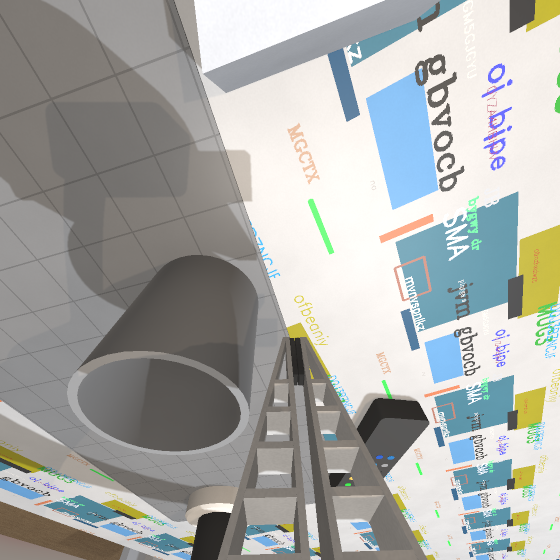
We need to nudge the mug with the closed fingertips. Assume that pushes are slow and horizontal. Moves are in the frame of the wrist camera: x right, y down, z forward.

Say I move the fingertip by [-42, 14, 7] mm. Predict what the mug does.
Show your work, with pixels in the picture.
The push goes from [294, 342] to [207, 366].
In the picture, it goes mostly left.
The center of mass is at [191, 344]. Projected to the push's height, it's at [180, 374].
The push's line passes through the center of mass.
Pushing left, through the center of mass, slides it with almost no turn.
Answer: It slides along with almost no turn.

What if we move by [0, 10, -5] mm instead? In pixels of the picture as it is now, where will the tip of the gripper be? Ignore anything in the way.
[295, 367]

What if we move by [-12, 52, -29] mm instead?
[263, 510]
